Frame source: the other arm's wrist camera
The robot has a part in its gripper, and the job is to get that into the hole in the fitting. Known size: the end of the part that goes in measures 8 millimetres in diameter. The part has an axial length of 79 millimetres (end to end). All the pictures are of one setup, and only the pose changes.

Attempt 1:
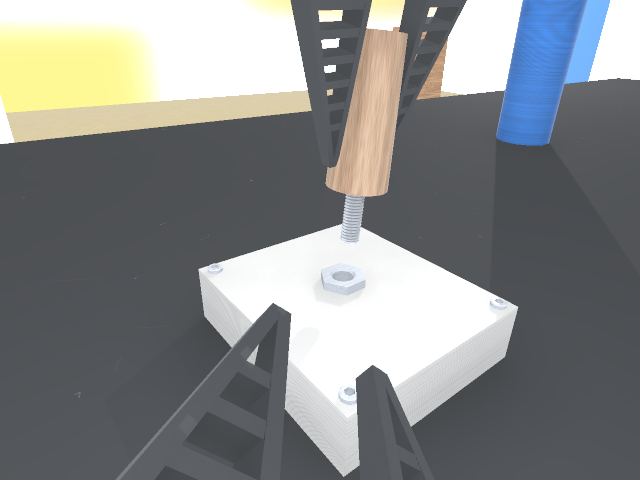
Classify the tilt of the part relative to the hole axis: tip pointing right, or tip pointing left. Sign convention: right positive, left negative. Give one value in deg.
-4
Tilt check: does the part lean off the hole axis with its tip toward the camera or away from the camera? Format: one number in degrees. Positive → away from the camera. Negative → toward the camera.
-3
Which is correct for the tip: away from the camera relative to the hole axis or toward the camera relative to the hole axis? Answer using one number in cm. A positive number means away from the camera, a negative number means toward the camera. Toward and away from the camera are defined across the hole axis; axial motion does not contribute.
0.35
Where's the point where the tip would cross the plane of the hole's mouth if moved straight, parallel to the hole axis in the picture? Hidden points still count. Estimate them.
[347, 270]
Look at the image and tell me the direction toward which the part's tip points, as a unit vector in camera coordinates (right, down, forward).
[-0.10, 0.91, 0.40]
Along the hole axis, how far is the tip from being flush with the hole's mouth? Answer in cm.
1.48 cm

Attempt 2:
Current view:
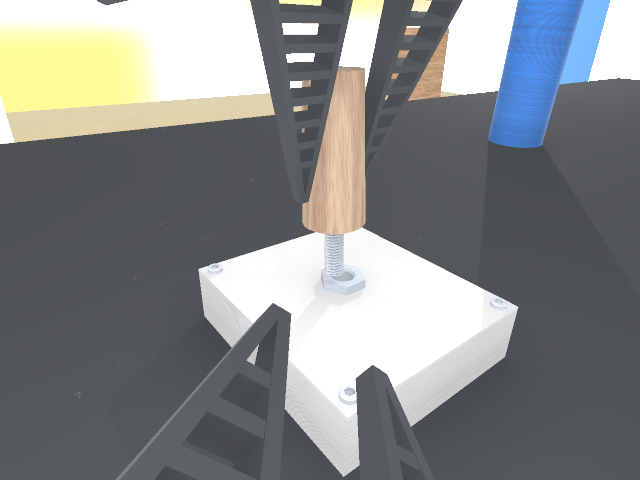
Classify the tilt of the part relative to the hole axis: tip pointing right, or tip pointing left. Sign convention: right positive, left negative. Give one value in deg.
2
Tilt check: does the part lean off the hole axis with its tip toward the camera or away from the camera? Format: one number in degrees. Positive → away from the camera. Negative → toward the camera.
0
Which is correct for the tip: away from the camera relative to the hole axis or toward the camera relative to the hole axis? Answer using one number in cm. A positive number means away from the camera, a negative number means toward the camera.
-0.29
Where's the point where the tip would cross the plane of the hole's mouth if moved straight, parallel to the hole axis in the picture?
[334, 277]
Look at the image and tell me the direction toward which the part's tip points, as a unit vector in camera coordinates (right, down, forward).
[0.01, 0.90, 0.44]
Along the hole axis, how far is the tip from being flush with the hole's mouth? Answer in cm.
0.29 cm

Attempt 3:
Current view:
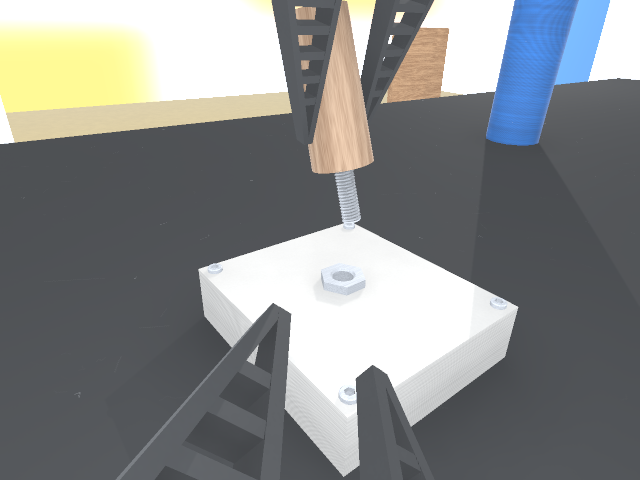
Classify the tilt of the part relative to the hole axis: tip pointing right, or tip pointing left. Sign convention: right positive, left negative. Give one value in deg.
12
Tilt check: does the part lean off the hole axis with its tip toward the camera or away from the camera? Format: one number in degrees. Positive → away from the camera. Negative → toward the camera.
-5
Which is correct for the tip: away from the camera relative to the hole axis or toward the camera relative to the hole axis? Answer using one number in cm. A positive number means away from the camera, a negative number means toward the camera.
0.55
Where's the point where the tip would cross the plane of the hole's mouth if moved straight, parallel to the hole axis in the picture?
[349, 268]
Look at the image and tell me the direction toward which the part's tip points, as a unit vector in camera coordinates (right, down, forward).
[0.17, 0.92, 0.35]
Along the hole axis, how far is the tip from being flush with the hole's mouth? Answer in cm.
2.30 cm
